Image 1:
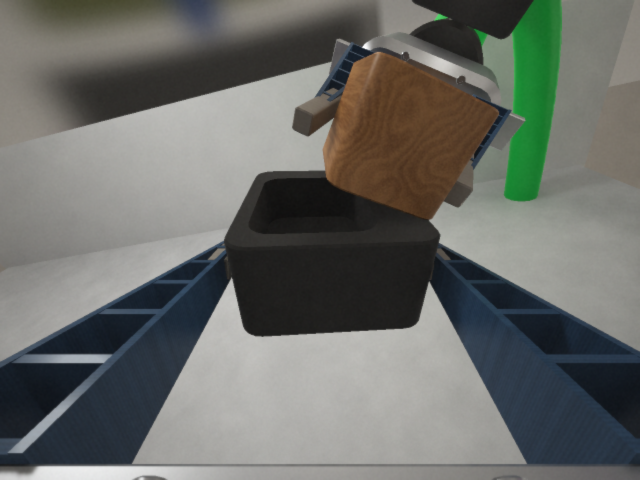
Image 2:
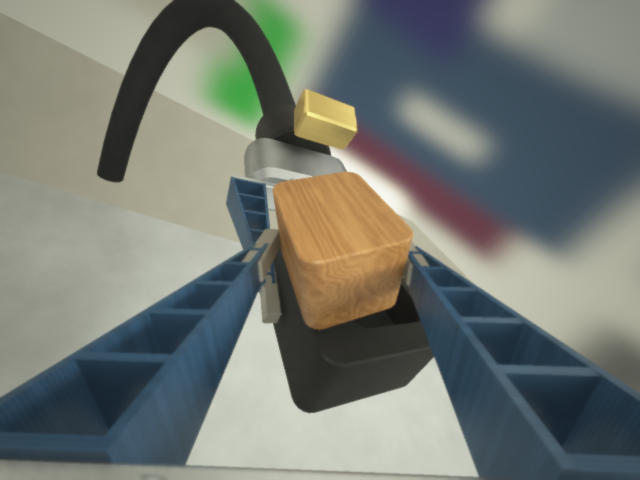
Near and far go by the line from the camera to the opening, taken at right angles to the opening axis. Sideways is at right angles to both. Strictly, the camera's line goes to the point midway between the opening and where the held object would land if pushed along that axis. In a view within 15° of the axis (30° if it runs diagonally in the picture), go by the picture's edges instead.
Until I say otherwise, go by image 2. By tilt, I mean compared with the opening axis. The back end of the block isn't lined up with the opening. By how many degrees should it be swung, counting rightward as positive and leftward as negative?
+15°
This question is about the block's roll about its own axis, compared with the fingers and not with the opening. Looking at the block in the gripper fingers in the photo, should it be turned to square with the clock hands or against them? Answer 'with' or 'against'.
with
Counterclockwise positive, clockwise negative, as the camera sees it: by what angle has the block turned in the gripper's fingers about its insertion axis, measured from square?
21°
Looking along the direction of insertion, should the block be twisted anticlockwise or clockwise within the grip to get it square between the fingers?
clockwise
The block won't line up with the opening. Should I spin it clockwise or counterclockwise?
Spin it 2° counterclockwise.
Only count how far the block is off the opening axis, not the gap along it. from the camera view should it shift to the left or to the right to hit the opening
to the right
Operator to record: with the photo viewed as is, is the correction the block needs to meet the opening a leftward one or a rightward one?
Rightward
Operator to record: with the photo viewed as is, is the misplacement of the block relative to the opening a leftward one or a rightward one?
Leftward
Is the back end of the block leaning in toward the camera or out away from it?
toward
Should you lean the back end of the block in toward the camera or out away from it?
away
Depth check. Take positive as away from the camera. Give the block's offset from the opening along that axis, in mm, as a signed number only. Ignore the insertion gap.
-16.9
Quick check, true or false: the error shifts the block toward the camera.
True
